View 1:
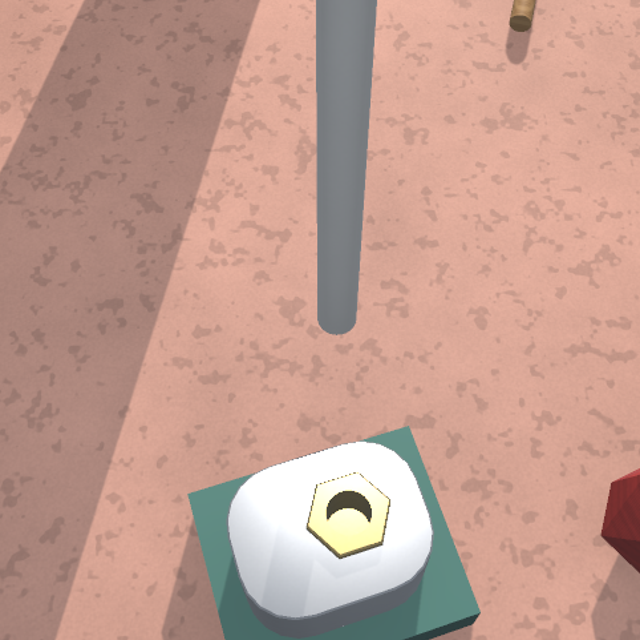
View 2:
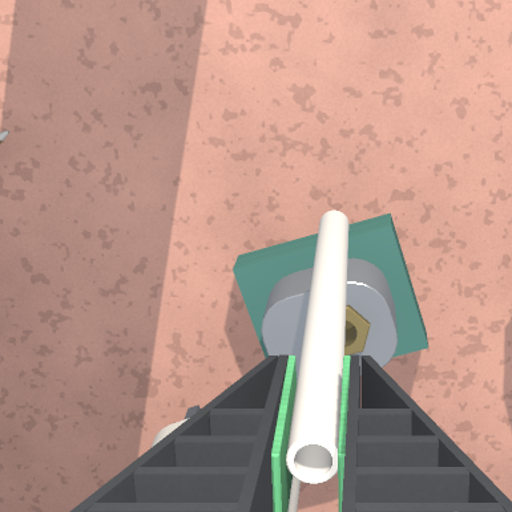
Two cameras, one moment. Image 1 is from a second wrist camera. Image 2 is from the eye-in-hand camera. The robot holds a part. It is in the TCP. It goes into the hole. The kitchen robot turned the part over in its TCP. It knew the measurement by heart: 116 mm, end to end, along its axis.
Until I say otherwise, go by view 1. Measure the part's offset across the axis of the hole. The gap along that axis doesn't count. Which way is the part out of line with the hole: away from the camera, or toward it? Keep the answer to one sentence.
It is out of line away from the camera.
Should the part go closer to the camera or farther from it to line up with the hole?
Closer
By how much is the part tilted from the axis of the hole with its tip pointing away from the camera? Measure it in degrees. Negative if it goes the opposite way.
-2
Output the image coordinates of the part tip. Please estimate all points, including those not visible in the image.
(336, 317)
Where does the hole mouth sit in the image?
(348, 512)
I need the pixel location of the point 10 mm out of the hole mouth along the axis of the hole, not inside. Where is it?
(349, 496)
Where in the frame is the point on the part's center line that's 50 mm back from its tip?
(341, 160)
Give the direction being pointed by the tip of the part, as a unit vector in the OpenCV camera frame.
[-0.03, 0.51, 0.86]
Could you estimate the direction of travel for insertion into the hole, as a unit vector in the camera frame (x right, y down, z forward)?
[-0.02, 0.48, 0.88]
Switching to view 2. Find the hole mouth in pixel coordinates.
(341, 333)
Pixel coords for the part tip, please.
(334, 224)
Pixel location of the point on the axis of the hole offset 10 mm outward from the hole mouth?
(340, 349)
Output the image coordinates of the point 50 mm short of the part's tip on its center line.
(328, 293)
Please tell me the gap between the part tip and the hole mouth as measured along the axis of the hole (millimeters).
10.2 mm
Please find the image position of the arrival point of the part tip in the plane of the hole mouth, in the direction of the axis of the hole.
(335, 212)
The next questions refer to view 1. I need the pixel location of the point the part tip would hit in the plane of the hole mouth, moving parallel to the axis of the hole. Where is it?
(336, 340)
